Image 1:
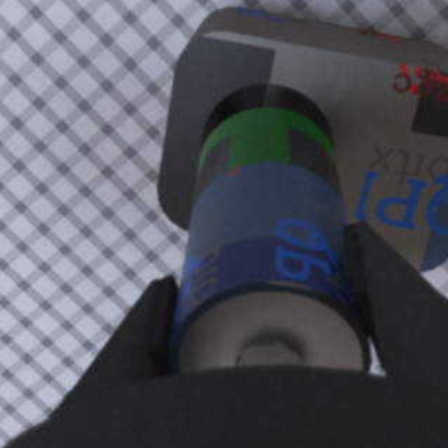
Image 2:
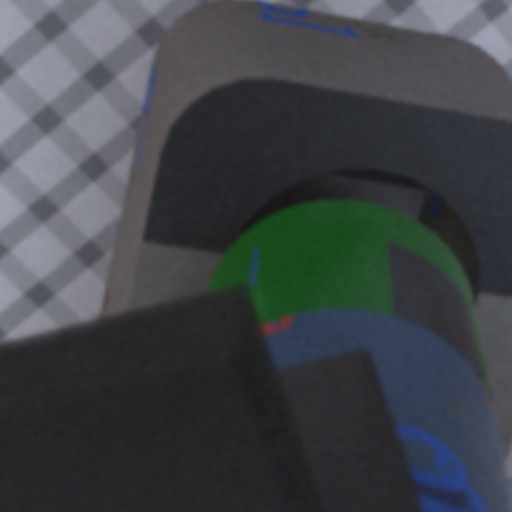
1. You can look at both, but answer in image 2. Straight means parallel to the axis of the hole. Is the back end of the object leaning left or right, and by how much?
Left, 8°
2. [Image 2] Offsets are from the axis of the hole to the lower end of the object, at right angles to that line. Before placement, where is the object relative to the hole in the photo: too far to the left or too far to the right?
It's too far to the left.
